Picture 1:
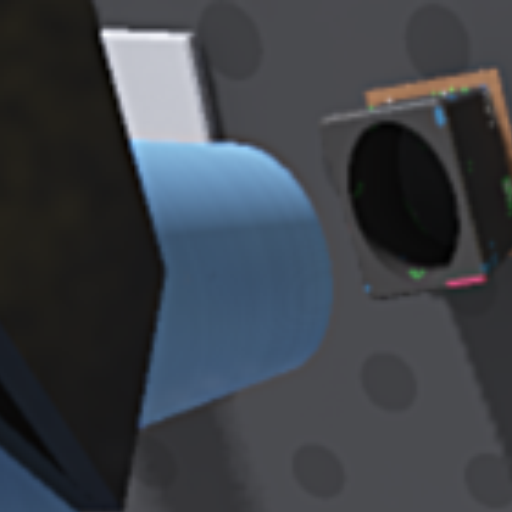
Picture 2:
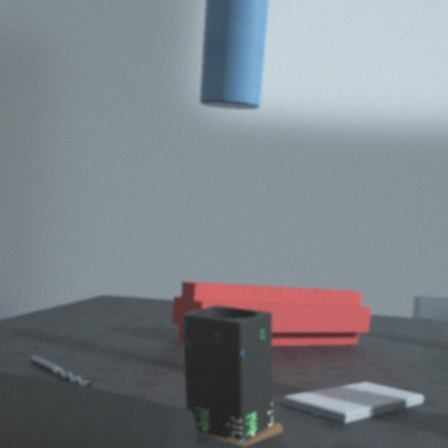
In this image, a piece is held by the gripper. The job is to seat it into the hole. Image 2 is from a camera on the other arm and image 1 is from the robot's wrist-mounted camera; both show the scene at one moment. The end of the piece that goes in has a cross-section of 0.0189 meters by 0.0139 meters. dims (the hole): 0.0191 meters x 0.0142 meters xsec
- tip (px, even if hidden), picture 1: [258, 263]
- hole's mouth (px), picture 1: [404, 204]
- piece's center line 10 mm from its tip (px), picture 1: [215, 269]
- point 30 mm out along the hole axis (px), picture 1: [344, 239]
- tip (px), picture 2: [229, 106]
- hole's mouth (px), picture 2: [227, 312]
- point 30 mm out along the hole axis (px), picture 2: [225, 210]
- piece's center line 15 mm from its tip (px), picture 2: [233, 46]
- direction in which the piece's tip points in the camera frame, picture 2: [-0.09, 0.96, 0.25]
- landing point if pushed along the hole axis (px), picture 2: [232, 313]
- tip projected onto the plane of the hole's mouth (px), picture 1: [400, 188]
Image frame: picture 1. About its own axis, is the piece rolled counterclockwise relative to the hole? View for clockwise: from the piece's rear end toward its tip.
no
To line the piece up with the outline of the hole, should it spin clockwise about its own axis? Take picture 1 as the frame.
no
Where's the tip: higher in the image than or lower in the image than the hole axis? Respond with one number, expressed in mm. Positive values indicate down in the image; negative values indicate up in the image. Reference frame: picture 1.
-1.9
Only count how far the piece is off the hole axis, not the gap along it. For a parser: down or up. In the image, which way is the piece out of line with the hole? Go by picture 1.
up
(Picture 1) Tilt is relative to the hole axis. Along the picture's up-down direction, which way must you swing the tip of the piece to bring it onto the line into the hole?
Upward
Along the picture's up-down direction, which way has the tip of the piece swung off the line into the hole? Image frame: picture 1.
Downward
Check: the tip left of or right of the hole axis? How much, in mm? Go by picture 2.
1.5 mm right
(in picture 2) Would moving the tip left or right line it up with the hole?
left
